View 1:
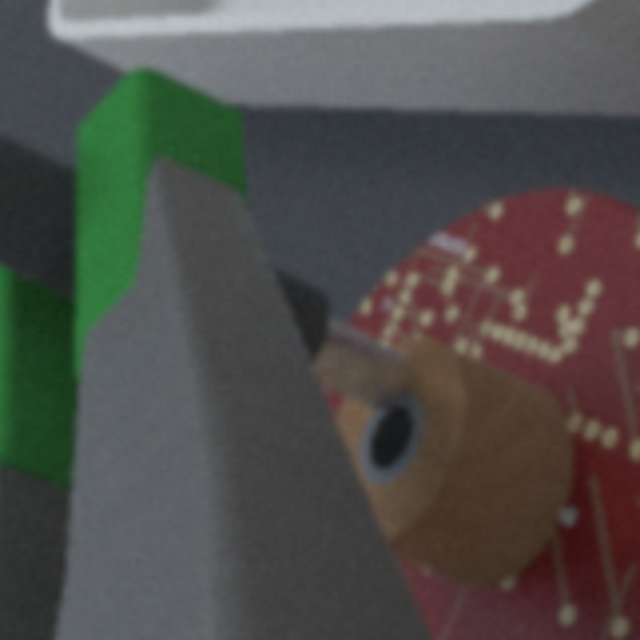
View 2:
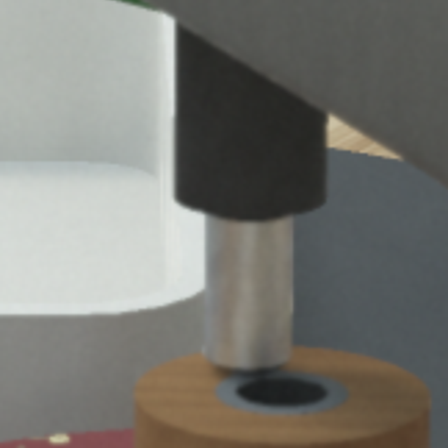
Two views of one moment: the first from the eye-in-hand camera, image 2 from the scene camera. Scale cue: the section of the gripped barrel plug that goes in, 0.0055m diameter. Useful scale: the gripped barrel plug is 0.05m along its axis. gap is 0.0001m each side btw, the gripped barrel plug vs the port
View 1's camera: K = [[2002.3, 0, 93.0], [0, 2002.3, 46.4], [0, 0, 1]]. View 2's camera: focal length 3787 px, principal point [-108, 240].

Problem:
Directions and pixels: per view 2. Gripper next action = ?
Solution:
Move the gripped barrel plug 2 mm to the right and 4 mm nearer to the camera. Then slide it straight in.
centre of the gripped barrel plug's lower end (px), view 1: [395, 384]
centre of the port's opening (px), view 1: [391, 437]
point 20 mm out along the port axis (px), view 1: [200, 353]
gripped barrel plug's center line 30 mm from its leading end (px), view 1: [107, 249]
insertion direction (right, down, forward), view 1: [0.83, 0.41, 0.38]
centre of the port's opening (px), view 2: [281, 392]
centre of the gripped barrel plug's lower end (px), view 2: [247, 367]
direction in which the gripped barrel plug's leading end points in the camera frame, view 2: [0.01, 0.96, 0.28]
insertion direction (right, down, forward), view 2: [0.01, 0.96, 0.29]
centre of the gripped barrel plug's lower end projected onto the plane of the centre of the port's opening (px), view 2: [247, 369]
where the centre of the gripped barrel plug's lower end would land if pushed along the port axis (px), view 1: [396, 385]

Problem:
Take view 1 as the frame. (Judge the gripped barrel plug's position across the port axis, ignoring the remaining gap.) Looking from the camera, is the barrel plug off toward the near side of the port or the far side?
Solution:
Far side

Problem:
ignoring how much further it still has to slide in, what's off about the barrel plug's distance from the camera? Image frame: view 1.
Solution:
it's too far
